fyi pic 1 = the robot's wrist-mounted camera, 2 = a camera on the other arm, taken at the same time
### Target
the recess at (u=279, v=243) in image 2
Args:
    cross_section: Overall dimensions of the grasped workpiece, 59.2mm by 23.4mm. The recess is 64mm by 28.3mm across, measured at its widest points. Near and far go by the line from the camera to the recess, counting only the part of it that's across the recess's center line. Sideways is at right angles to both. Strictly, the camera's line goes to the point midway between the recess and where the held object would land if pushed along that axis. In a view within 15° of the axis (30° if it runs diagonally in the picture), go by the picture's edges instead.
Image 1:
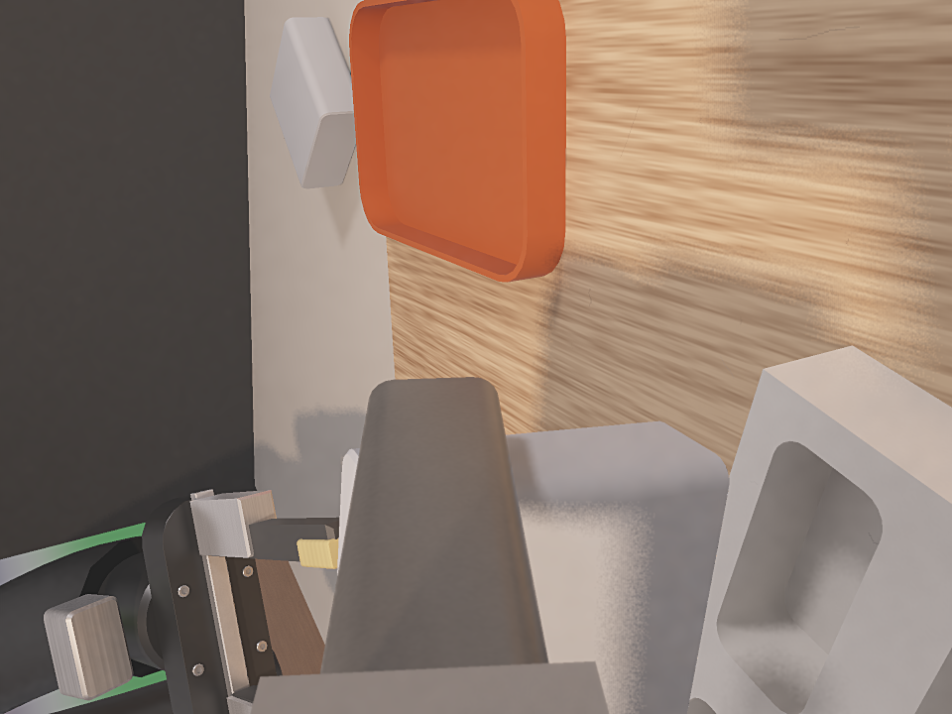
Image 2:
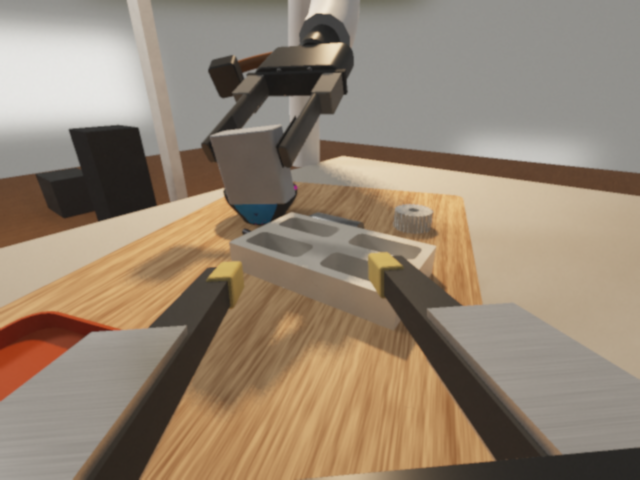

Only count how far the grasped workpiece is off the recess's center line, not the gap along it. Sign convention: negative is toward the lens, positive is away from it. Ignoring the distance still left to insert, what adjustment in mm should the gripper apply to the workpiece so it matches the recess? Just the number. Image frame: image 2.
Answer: -12.4
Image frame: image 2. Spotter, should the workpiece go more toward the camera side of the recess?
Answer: Yes
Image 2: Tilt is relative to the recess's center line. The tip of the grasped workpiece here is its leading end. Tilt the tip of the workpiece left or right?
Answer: Left
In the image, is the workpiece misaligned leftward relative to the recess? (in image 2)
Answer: Yes
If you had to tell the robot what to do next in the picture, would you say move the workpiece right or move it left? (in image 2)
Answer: I'd say move it right.
